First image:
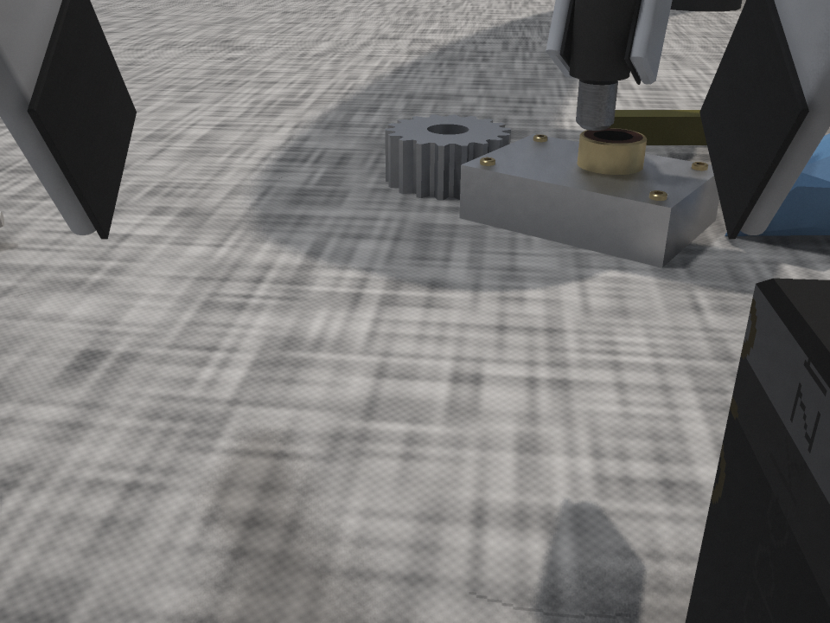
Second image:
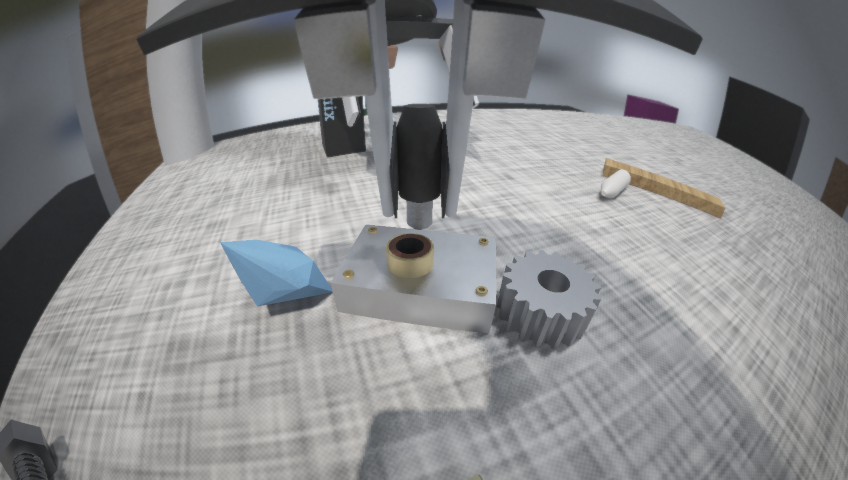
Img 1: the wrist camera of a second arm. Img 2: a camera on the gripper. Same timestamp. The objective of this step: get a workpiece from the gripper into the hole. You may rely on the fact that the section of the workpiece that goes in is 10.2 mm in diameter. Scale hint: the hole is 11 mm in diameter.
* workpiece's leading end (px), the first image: (594, 127)
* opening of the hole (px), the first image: (613, 135)
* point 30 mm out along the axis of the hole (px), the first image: (625, 23)
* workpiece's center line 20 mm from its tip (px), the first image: (601, 51)
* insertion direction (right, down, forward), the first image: [-0.01, 0.89, 0.45]
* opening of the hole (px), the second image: (409, 245)
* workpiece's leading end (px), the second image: (419, 225)
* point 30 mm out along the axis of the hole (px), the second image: (408, 172)
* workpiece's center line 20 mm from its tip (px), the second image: (419, 178)
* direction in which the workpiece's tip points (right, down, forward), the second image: [0.00, 0.83, 0.56]
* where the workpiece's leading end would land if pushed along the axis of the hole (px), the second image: (419, 233)
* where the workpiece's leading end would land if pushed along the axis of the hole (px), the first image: (592, 141)
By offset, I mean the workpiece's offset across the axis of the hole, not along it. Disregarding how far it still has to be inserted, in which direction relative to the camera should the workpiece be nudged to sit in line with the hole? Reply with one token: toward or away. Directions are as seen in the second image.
toward
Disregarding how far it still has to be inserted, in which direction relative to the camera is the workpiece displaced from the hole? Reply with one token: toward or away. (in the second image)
away
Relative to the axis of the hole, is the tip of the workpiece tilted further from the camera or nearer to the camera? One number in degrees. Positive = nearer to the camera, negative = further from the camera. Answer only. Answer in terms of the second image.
+1
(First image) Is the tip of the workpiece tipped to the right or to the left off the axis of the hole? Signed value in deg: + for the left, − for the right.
0
